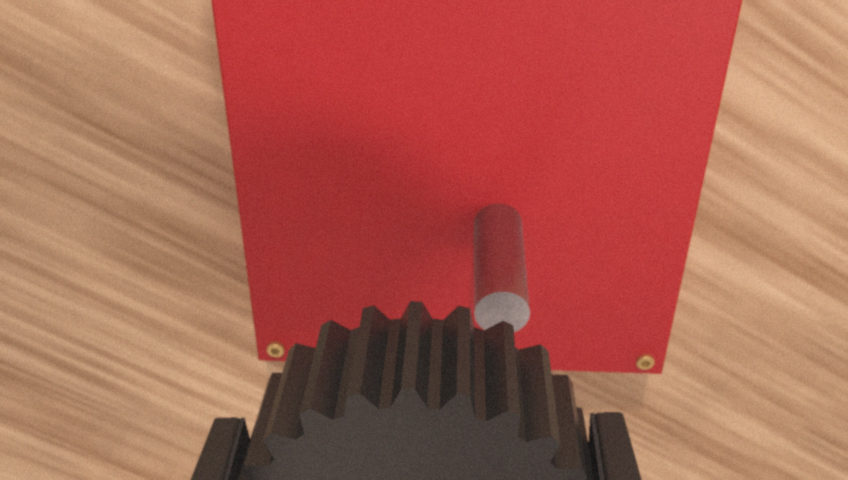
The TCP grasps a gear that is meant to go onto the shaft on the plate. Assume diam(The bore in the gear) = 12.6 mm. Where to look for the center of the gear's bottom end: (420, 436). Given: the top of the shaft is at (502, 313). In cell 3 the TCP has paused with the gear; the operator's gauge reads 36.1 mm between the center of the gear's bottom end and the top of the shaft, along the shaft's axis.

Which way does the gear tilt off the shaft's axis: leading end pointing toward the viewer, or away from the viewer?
Away

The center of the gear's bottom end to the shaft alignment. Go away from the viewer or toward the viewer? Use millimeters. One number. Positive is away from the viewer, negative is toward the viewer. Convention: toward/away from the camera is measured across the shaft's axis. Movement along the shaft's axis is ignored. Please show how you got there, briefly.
Leading end at (420, 436), shaft at (502, 313)
Gap along the axis ≈ 36.1 mm
Pushed straight on, it lands at (428, 308)
Its miss has a component of 4.2 px toward the viewer
Scale that way ≈ 3.66 px/mm
Offset = 4.2 / 3.66 = 1.1 mm
Final answer: 1.1
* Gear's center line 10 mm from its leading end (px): (418, 477)
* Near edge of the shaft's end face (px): (502, 291)
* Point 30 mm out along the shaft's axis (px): (507, 417)
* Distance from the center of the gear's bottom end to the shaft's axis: 15.6 mm
